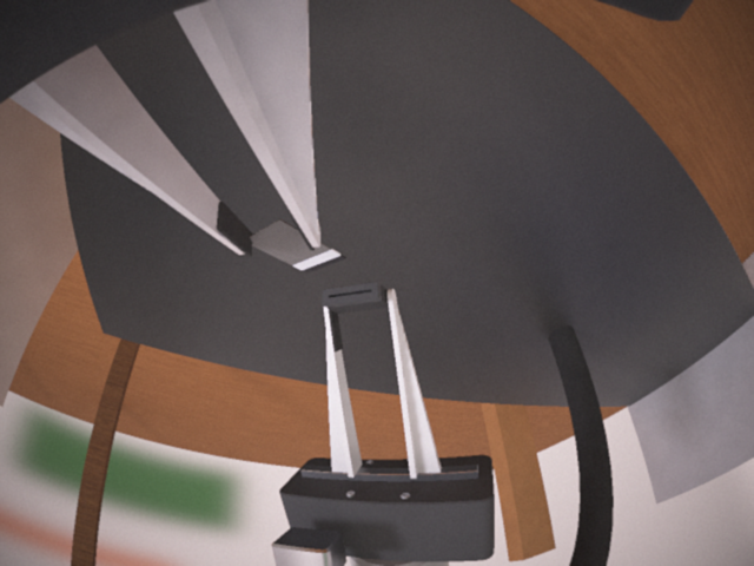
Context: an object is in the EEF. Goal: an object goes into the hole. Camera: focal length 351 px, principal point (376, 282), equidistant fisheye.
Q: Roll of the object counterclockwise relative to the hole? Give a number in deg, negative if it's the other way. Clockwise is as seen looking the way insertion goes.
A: +1

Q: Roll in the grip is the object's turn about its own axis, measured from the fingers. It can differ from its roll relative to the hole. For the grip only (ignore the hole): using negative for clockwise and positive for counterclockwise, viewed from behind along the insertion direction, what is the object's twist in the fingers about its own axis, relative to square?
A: -4°

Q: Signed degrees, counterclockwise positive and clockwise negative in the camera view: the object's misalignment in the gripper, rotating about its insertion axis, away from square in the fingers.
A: -4°

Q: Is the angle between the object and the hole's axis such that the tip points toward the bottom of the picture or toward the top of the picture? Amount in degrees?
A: Down, 5°

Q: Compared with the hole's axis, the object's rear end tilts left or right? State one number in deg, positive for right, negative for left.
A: -18

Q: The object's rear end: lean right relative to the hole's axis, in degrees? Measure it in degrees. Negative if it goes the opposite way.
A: -18

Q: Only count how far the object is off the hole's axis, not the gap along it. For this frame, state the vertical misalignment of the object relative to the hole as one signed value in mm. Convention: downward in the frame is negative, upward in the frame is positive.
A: +5.0 mm

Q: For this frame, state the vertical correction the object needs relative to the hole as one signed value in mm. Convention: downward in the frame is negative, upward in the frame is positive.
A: -5.0 mm
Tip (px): (326, 265)
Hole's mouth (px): (349, 293)
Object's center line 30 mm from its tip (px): (277, 239)
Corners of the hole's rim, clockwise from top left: (328, 295), (371, 289), (371, 291), (328, 297)
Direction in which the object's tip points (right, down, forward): [0.57, 0.32, 0.76]
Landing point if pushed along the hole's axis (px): (350, 284)
